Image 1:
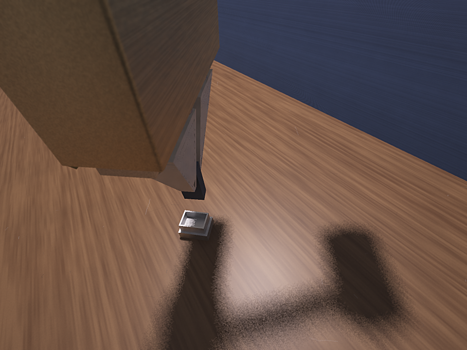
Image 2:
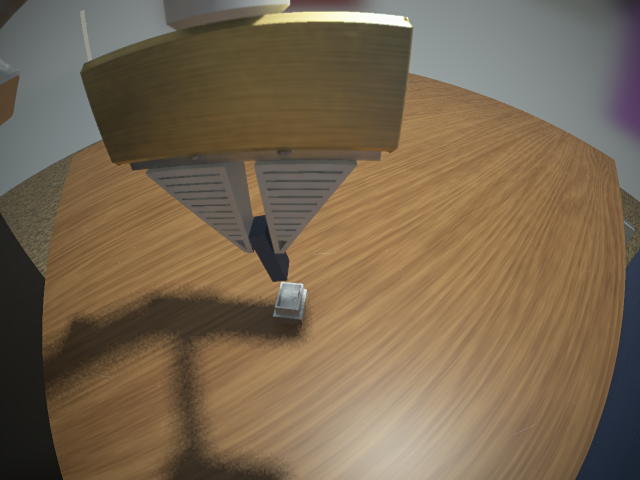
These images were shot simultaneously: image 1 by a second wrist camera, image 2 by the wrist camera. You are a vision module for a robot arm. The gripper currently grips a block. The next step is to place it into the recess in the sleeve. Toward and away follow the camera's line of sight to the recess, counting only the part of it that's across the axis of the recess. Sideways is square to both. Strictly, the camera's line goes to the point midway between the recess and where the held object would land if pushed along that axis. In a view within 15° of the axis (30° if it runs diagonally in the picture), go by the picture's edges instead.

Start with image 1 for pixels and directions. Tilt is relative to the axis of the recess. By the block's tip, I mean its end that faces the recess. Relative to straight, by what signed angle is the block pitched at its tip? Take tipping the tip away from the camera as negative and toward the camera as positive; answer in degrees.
-12.0°

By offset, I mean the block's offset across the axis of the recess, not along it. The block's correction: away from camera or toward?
Away from the camera.

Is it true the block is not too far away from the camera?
Yes

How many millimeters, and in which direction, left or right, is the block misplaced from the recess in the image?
7.4 mm, right

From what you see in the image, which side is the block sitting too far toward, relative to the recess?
The right
